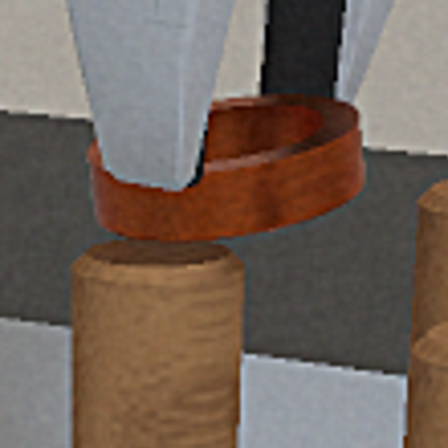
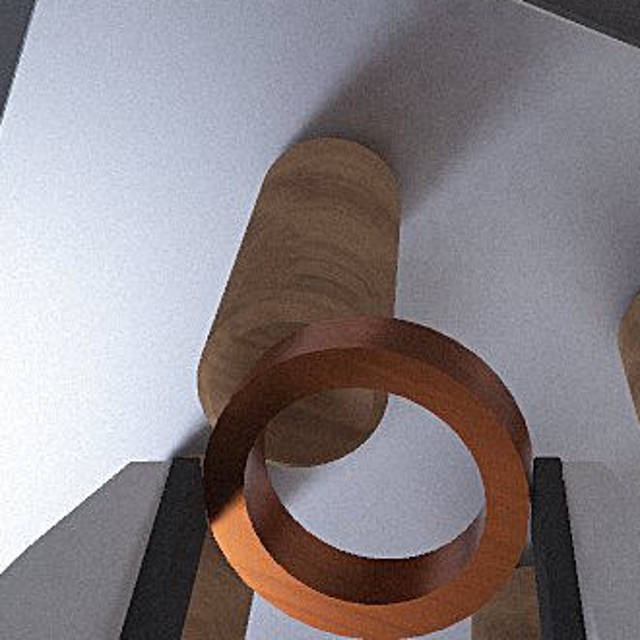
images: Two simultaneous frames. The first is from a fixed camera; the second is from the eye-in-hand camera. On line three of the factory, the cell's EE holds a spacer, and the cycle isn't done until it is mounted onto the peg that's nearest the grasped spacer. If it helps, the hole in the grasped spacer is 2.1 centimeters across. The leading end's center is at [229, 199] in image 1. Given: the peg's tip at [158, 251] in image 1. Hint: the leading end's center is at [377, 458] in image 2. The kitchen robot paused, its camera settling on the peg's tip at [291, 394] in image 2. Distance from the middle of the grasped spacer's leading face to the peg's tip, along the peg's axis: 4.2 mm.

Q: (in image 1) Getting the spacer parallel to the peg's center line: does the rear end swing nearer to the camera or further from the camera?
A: Further
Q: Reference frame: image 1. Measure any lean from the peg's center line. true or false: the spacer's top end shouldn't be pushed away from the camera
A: false
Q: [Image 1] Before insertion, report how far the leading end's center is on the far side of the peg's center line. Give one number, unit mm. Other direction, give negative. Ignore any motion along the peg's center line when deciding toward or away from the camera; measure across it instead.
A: 5.4
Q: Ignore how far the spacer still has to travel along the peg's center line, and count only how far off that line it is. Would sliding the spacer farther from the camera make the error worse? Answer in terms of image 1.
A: Yes
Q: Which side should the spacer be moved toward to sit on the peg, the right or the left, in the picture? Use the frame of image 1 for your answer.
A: left
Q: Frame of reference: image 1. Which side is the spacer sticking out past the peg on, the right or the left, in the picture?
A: right
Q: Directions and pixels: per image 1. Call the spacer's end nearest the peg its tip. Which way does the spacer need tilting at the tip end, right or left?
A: Left
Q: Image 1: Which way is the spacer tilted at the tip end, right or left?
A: Right
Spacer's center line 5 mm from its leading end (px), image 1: [224, 151]
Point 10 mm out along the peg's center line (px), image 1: [160, 151]
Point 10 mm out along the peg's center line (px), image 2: [278, 457]
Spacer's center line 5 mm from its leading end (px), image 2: [367, 488]
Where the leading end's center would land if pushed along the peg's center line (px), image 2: [379, 432]
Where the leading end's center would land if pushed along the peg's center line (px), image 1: [228, 240]
